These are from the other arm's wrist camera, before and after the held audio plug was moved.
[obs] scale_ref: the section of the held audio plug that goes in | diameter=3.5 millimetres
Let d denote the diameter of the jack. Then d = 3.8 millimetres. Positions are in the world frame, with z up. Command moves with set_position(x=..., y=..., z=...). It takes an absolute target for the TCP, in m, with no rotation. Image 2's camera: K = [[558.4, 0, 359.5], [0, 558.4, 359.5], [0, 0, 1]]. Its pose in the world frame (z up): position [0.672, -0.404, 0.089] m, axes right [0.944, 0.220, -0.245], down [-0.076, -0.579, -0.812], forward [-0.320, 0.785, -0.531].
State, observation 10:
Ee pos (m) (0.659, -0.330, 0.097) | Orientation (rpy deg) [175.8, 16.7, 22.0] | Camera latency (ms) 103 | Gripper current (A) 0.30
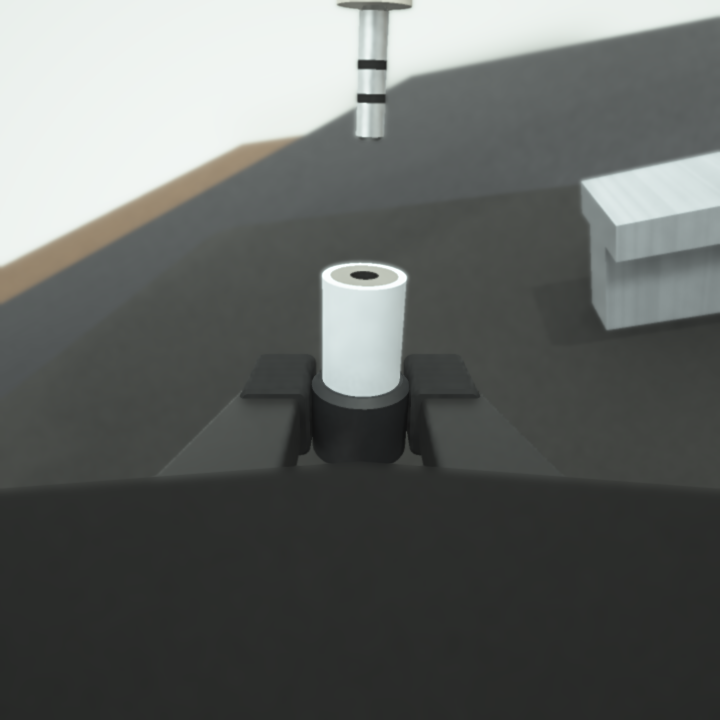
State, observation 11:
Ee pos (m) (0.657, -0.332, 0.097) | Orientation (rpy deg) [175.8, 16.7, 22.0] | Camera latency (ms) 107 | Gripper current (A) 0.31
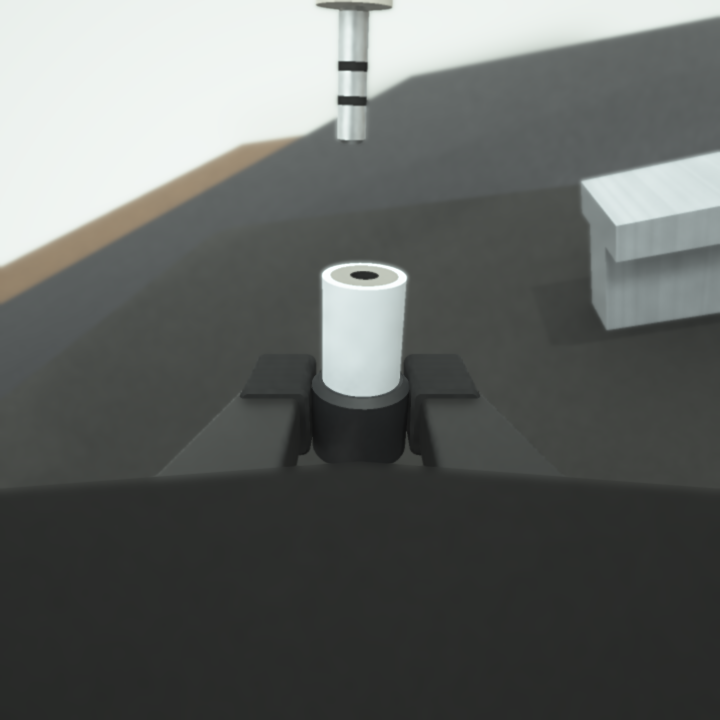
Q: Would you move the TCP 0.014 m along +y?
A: set_position(x=0.657, y=-0.318, z=0.097)
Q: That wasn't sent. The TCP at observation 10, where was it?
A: (0.659, -0.330, 0.097)
